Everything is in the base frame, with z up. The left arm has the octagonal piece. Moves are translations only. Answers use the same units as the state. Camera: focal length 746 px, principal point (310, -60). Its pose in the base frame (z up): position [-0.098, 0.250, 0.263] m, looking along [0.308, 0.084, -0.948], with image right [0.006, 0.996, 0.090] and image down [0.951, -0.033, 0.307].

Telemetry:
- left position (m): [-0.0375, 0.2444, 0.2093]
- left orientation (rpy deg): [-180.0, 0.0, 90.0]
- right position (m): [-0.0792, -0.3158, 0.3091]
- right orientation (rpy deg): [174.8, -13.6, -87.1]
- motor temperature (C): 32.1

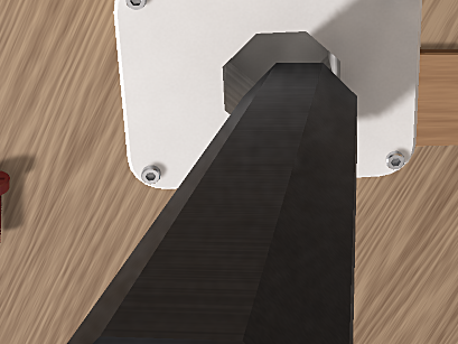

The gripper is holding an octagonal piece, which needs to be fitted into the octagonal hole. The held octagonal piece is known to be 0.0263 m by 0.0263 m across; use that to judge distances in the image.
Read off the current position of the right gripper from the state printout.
[-0.0792, -0.3158, 0.3091]

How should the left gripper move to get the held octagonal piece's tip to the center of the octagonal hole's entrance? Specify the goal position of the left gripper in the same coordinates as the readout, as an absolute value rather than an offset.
[-0.0428, 0.2405, 0.2033]
